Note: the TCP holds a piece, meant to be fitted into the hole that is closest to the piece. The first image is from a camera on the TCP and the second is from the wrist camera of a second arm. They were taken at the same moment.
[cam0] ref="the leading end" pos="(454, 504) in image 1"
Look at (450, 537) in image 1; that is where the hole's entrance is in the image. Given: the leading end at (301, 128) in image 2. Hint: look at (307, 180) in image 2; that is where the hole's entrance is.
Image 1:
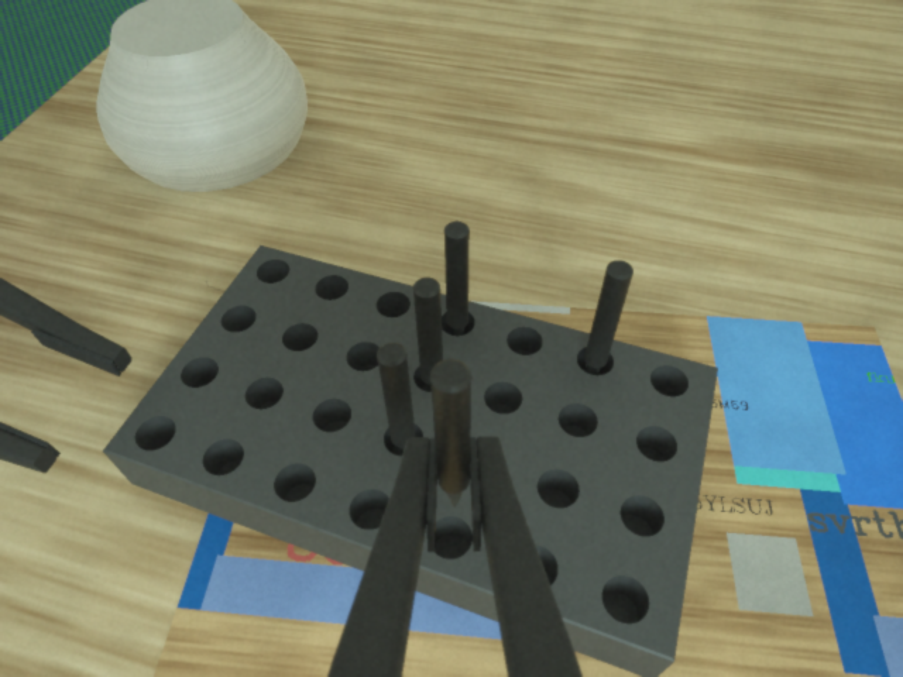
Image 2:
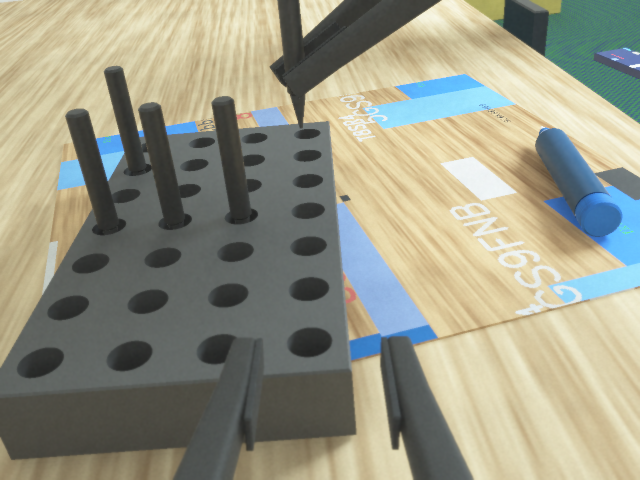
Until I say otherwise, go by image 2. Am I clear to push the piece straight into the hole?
Yes. It's lined up and straight, so slide it straight in.
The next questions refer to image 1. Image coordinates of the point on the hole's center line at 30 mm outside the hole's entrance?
(449, 498)
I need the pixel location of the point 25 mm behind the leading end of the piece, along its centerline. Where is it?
(453, 465)
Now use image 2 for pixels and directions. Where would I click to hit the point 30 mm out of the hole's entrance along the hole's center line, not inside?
(301, 119)
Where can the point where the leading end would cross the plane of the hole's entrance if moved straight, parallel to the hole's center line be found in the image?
(306, 179)
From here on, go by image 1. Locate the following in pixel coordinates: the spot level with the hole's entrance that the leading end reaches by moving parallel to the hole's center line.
(455, 537)
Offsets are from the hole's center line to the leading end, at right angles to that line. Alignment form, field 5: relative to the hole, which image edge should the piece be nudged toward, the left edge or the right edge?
Left edge
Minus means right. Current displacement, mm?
-1.5 mm
